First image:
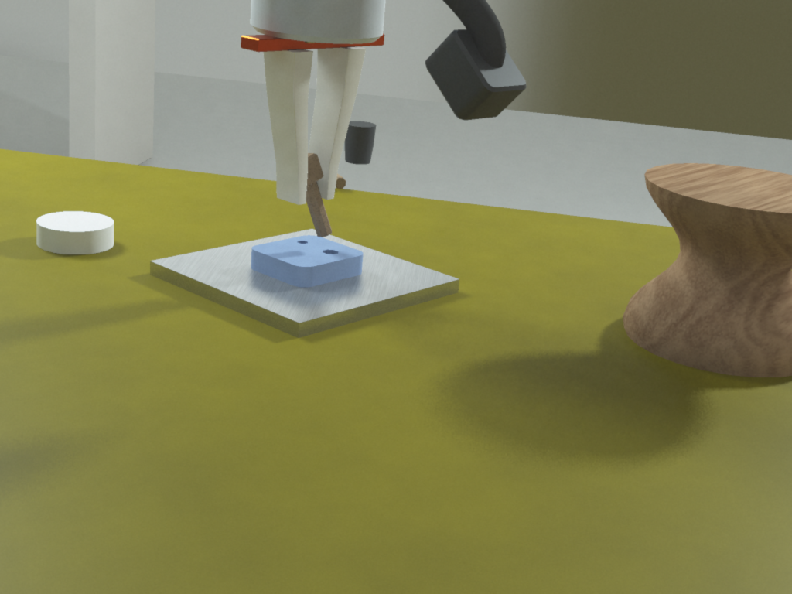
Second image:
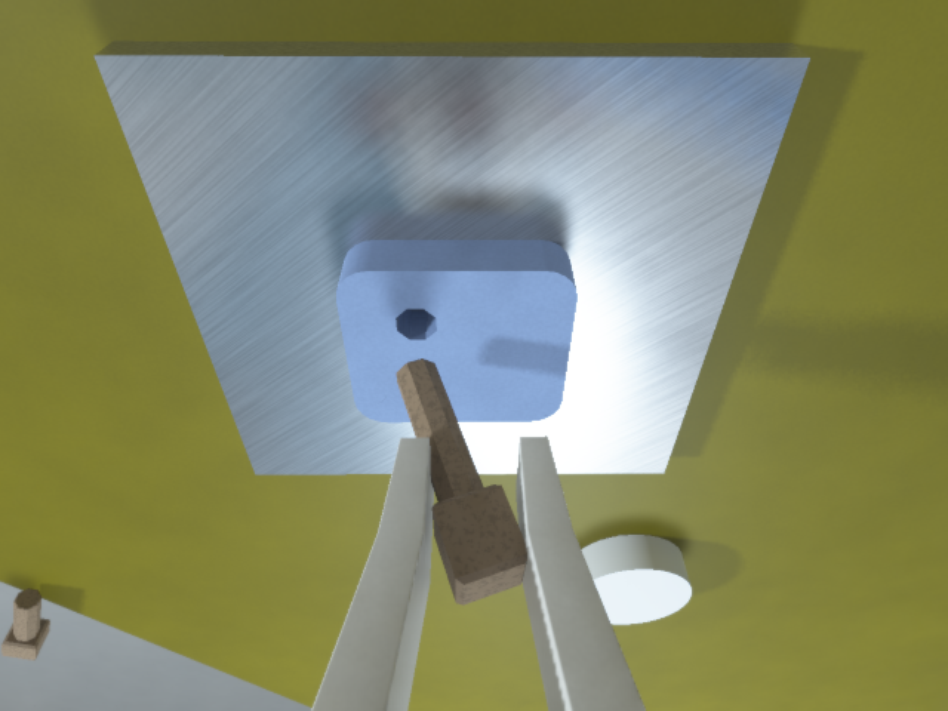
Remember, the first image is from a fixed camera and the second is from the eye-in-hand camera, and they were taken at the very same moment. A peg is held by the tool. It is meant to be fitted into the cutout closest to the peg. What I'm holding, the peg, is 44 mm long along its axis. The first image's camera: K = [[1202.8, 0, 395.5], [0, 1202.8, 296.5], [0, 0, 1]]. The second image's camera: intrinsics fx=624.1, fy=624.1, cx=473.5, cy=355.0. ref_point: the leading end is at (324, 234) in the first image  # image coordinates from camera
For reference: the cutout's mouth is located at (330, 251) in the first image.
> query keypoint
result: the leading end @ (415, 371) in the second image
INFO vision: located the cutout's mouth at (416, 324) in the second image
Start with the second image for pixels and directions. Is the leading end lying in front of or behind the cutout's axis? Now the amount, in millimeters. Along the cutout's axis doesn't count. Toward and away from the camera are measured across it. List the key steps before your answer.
The second image: leading end at (415, 371), cutout at (416, 324)
The first image: leading end at (324, 234), cutout at (330, 251)
Let g be the gap along the axis, d the offset away from the second image's camera, and s the offset to the right in the second image
s ≈ 0.6 mm
In the second image it looks 9.3 mm out along the axis: 0.65 g + 0.76 d = 9.3
In the first image it looks 9.2 mm out along the axis: 0.96 g + 0.22 d - 0.18 s = 9.2
Solving: g = 8.6 mm, d = 4.9 mm
Answer: 4.9 mm behind
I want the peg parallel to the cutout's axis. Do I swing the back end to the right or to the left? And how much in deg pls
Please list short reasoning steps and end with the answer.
Leading end at (415, 371)
30 mm back along its center line: (464, 504)
If it were straight, that would be at (404, 499)
The difference has a component of 60.9 px to the right
At about 5.97 px/mm, that's 60.9 / 5.97 = 10.2 mm
Its back end leans asin(10.2 / 30) = 20° that way, so its leading end points to the left
Answer: 20 degrees left
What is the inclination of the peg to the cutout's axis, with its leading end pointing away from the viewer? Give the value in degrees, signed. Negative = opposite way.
-7
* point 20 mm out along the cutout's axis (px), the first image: (332, 215)
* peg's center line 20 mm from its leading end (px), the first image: (314, 199)
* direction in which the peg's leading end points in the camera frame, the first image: [0.25, 0.86, 0.44]
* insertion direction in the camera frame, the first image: [-0.08, 0.94, 0.32]
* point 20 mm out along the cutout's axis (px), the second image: (410, 396)
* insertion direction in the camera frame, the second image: [-0.01, -0.68, 0.73]
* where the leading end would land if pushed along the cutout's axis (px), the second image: (417, 342)
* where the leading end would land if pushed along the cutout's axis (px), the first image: (323, 249)
